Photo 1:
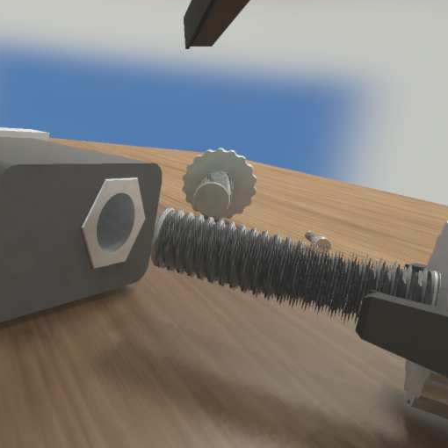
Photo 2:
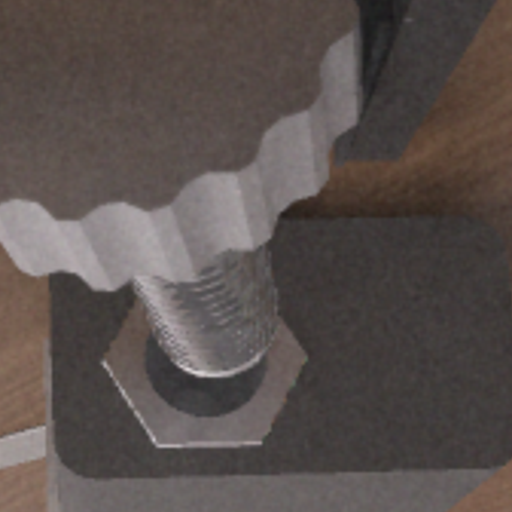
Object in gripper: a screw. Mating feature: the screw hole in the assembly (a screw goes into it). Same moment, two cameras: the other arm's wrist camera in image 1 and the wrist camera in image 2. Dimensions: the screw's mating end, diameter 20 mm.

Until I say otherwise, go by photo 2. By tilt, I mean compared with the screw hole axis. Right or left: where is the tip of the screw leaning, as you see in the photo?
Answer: right

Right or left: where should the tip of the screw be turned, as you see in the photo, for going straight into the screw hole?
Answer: left

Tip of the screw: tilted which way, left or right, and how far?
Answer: 12.6° to the right
